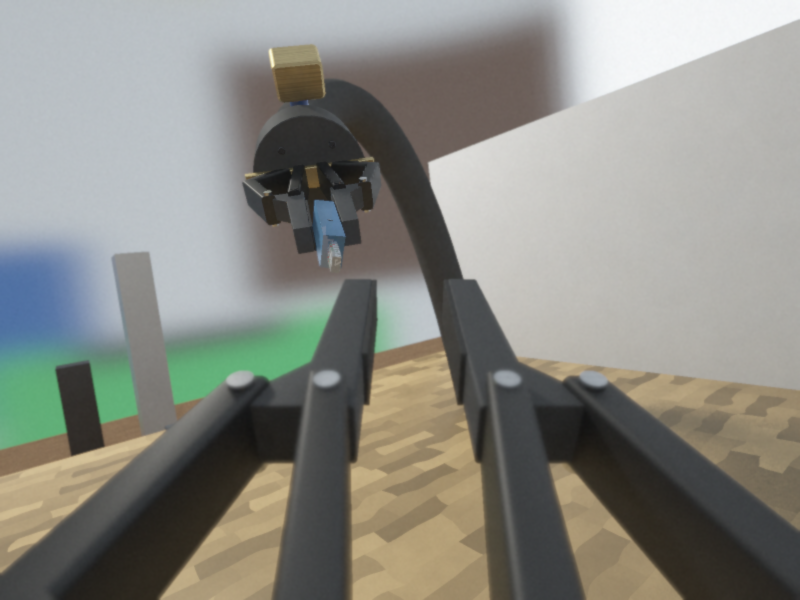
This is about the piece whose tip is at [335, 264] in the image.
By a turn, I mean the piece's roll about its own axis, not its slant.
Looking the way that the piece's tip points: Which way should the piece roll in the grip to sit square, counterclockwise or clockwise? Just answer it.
Clockwise

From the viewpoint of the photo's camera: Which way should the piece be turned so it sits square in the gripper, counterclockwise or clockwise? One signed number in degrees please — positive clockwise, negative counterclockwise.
-14.6
